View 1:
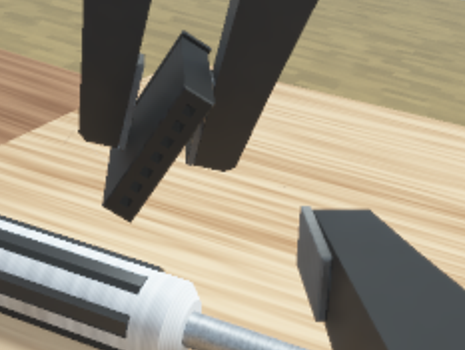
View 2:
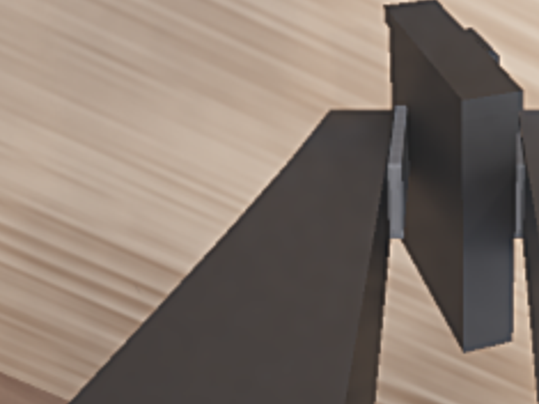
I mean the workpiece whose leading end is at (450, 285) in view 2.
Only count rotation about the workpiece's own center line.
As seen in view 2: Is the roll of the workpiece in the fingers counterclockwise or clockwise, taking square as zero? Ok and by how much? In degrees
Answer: Counterclockwise, 20 deg
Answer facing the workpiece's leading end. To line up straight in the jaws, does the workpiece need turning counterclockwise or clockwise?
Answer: Counterclockwise
